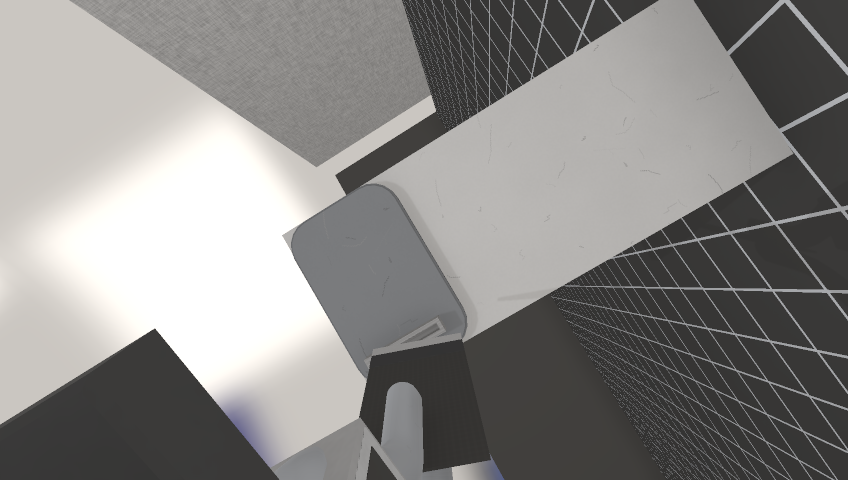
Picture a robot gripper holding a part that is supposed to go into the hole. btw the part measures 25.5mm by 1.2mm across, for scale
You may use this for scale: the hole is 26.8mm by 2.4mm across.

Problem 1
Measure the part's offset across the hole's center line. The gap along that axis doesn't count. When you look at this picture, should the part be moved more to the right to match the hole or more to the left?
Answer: left
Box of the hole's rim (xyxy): [369, 323, 439, 368]
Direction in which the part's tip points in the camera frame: [-0.02, -0.22, 0.98]
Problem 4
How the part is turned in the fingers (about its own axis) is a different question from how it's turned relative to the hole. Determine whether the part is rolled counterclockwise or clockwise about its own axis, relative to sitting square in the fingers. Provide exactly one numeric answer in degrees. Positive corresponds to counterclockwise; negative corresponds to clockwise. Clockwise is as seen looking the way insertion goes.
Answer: -20.3
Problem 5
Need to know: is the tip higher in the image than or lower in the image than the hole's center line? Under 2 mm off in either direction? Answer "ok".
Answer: Higher
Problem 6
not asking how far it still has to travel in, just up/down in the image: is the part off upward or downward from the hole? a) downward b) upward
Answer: b
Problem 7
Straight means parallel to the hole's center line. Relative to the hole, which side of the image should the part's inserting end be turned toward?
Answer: Right
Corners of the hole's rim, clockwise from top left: (369, 362), (436, 323), (439, 329), (373, 368)
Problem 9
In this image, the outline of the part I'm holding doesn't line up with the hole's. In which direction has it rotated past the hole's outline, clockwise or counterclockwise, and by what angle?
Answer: Clockwise, 20.3°.
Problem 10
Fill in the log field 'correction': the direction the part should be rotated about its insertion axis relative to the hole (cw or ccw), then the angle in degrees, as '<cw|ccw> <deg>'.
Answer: ccw 20.3
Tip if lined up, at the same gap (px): (393, 365)
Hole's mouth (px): (404, 346)
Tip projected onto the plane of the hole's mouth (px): (424, 326)
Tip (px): (417, 342)
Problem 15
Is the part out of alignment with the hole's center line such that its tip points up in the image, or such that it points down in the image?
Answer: Up
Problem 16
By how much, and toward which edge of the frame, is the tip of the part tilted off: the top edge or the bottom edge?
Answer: 12.4° toward the top edge
